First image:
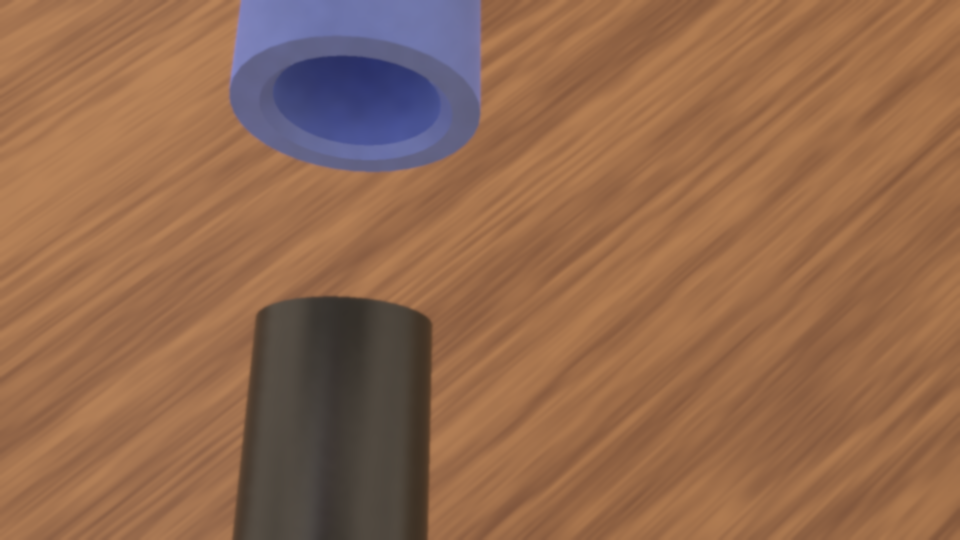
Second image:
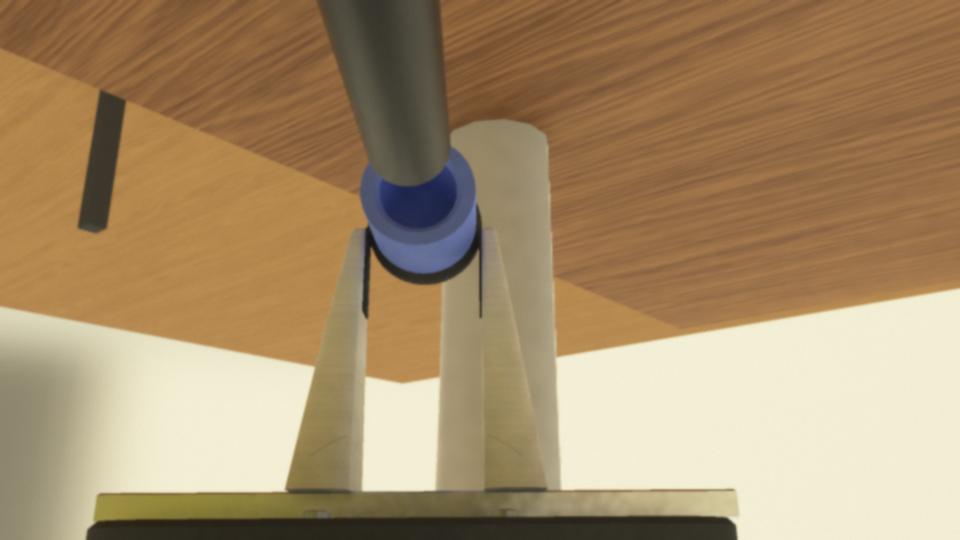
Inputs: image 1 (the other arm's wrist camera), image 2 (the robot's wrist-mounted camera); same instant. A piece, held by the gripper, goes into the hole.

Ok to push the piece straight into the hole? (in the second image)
Yes. It's lined up and straight, so guide it straight in.
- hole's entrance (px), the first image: (357, 113)
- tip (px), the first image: (345, 324)
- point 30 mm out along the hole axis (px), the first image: (337, 420)
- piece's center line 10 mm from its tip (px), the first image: (338, 439)
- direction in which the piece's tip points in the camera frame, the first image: [0.00, -0.93, 0.36]
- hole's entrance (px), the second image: (417, 189)
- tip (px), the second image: (408, 146)
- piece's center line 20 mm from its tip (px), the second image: (398, 93)
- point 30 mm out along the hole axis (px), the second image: (405, 126)
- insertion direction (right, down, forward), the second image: [0.00, 0.27, 0.96]
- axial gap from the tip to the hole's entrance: 21.6 mm
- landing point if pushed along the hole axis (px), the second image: (417, 189)
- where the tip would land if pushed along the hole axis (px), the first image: (358, 113)
